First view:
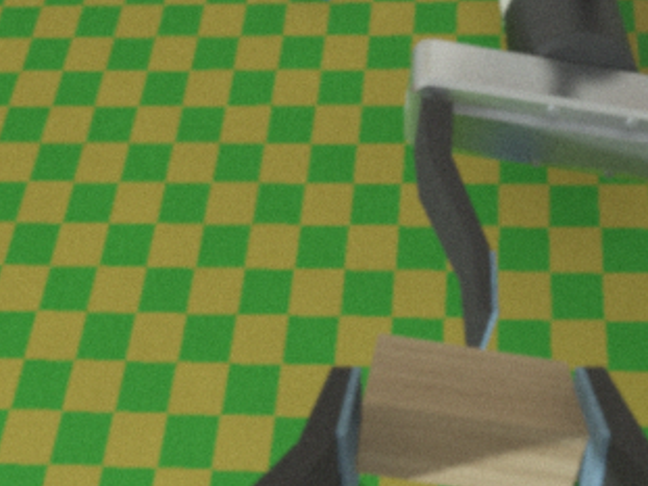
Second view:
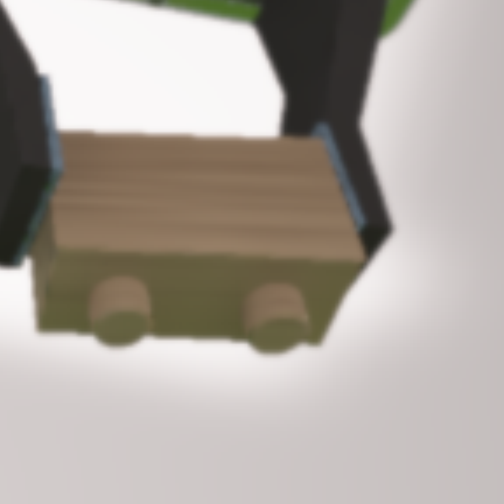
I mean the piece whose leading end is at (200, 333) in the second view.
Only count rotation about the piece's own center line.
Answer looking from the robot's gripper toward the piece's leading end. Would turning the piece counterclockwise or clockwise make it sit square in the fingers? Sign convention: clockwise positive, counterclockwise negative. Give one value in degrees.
-9

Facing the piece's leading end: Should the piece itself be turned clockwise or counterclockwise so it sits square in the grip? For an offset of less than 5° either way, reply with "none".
Clockwise

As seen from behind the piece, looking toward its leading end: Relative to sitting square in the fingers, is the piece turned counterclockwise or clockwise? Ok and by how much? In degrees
Clockwise, 9°

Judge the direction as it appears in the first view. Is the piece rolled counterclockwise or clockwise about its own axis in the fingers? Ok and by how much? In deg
Clockwise, 9°
